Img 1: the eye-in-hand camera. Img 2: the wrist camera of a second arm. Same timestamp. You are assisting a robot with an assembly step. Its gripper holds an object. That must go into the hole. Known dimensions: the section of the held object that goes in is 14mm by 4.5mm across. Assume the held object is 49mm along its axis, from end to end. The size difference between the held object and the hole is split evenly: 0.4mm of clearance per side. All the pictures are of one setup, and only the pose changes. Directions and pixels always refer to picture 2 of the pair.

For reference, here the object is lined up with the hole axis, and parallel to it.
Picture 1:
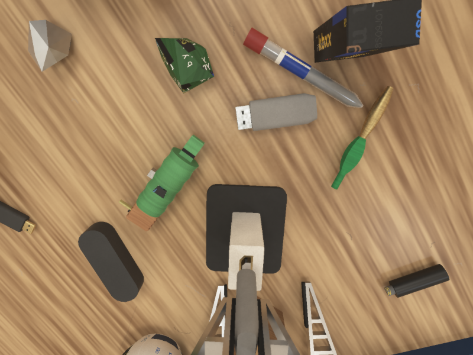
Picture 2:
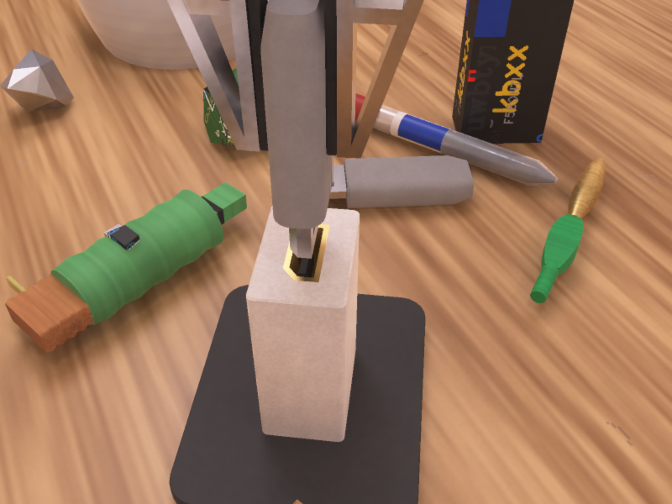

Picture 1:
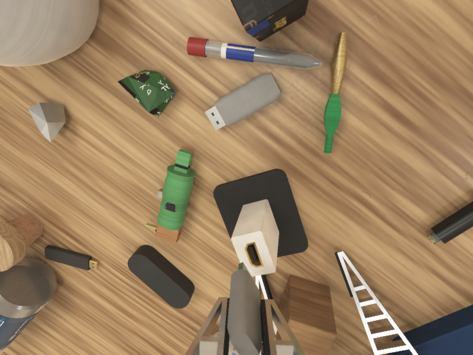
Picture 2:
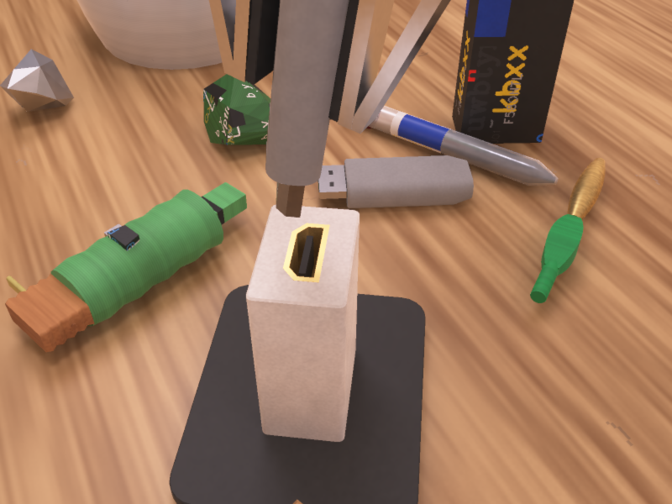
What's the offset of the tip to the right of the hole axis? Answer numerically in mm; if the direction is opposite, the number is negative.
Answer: -2.9
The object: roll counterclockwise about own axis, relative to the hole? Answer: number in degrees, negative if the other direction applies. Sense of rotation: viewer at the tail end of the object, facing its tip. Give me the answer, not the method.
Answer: 9
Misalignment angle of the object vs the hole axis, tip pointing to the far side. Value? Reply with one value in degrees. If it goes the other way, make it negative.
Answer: 2
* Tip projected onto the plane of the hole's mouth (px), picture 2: (291, 251)

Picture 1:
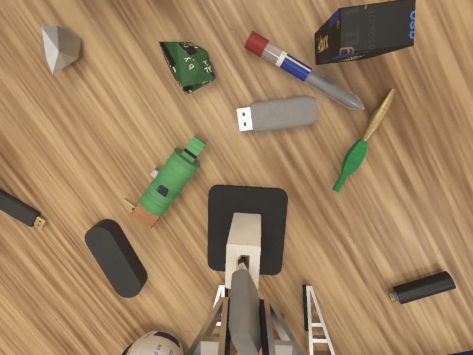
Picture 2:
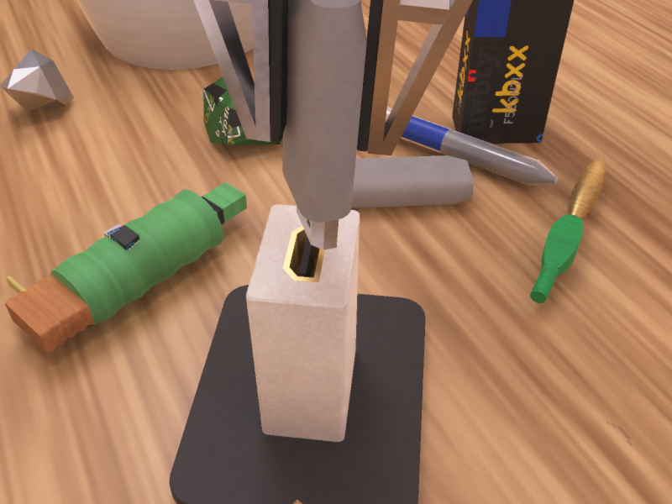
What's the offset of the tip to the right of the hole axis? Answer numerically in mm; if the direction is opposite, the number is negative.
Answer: 1.8
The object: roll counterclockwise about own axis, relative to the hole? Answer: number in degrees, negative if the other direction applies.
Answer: 25
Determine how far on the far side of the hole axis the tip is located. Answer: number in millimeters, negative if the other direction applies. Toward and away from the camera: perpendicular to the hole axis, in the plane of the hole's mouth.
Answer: 0.4
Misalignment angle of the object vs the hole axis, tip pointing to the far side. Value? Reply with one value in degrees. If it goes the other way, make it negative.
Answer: 1
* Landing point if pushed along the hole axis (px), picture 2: (315, 249)

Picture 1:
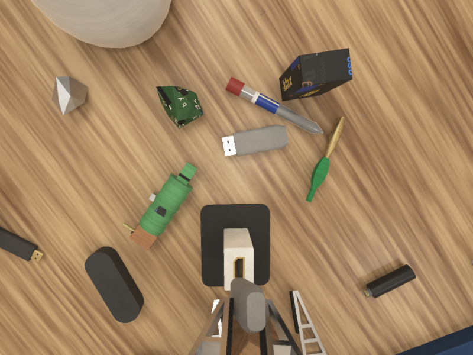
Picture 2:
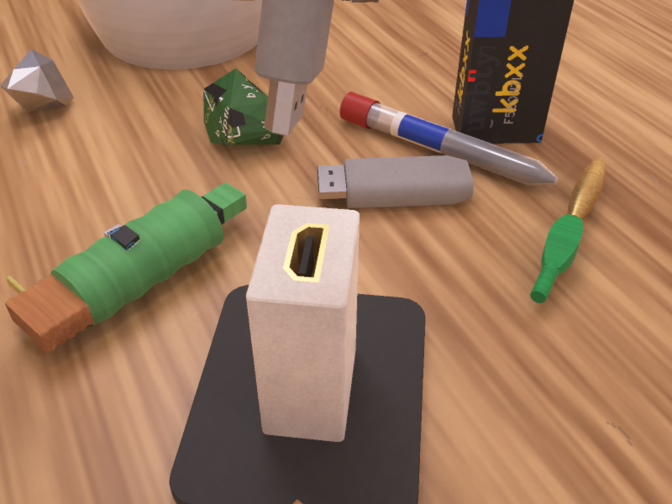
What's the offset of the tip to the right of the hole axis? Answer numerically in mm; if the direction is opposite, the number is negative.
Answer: -3.2
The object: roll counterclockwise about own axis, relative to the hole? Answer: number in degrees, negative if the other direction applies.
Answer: -2
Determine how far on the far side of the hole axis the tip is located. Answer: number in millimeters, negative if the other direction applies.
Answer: -0.3
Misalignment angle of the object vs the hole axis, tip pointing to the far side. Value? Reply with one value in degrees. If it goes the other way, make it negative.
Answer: -18
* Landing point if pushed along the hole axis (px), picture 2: (290, 252)

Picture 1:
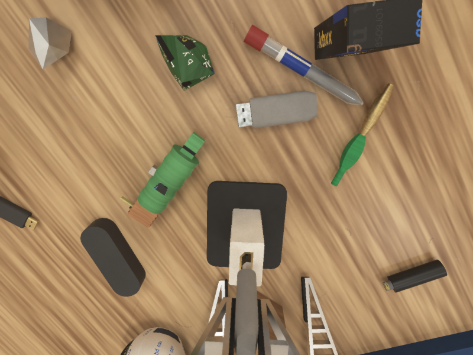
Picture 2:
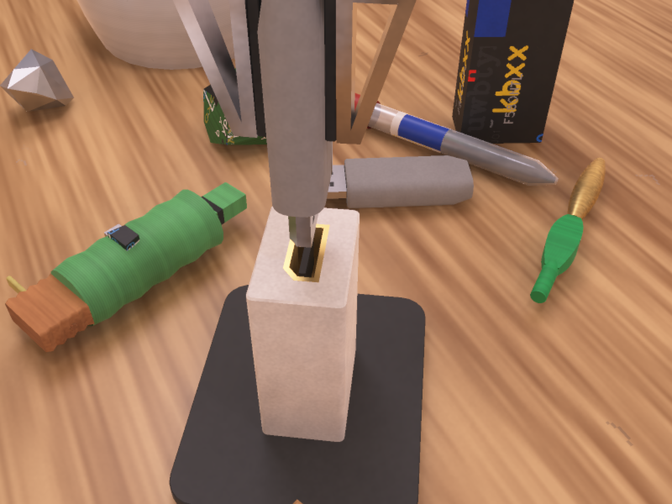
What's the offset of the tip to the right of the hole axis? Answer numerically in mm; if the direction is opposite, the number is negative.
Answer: 0.0
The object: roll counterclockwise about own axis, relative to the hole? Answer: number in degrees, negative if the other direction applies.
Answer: 0
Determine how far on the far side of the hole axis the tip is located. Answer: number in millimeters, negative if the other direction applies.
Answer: 0.0
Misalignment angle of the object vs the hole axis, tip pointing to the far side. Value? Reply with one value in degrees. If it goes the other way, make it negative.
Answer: 0
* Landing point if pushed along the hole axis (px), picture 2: (306, 251)
